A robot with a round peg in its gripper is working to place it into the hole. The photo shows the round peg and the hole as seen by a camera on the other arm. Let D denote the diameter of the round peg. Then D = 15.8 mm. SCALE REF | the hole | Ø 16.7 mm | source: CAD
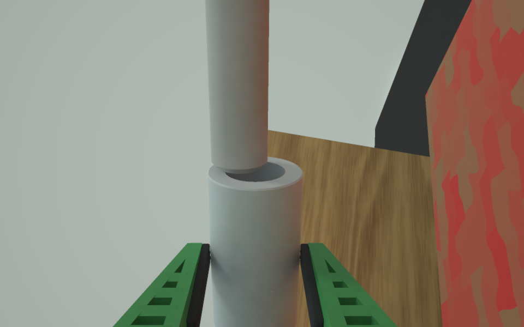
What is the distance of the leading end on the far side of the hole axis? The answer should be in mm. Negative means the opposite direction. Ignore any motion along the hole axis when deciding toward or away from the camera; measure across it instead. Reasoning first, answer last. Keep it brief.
Leading end at (239, 166), hole at (255, 170)
Gap along the axis ≈ 0.2 mm
Pushed straight in, it lands at (239, 166)
Its miss has a component of 3.9 px farther from the camera
Scale that way ≈ 1.22 px/mm
Offset = 3.9 / 1.22 = 3.2 mm
Answer: 3.2
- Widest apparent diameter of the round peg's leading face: 42 px
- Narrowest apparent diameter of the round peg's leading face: 14 px
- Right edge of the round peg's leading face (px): (260, 166)
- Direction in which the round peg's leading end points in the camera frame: [0.00, 0.94, 0.34]
